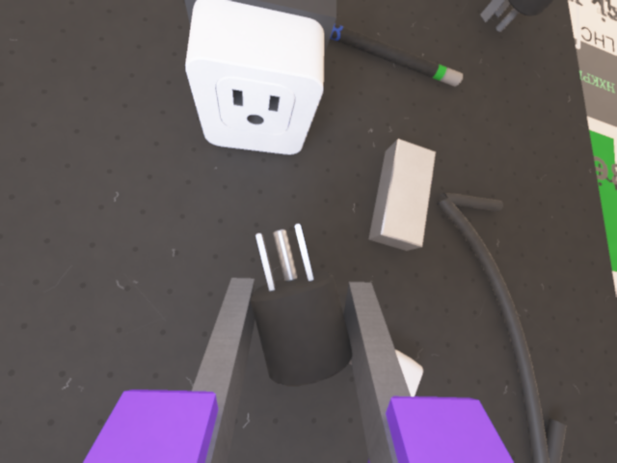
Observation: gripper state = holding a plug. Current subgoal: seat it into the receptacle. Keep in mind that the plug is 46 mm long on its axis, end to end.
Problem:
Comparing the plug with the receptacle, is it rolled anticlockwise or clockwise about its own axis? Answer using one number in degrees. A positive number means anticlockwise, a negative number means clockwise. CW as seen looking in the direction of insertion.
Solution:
9.2
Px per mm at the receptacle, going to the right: 2.7
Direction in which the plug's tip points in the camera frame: [-0.24, -0.97, 0.01]
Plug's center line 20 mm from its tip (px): x=292, y=286

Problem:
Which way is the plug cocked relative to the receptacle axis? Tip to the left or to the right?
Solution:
Left

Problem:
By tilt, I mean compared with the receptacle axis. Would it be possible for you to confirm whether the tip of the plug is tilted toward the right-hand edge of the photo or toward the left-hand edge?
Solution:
It is tilted toward the left-hand edge.

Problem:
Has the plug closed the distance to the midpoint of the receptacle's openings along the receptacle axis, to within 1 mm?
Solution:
No
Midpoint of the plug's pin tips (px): x=278, y=229

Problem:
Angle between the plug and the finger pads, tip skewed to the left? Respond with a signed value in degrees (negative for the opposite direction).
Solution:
16.0
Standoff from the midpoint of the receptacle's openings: 45.4 mm

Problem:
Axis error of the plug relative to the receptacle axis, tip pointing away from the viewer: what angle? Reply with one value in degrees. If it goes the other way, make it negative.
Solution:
-8.2
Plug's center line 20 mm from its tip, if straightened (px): x=275, y=288
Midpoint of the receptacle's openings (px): x=255, y=110
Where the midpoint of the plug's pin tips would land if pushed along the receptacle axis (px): x=284, y=113
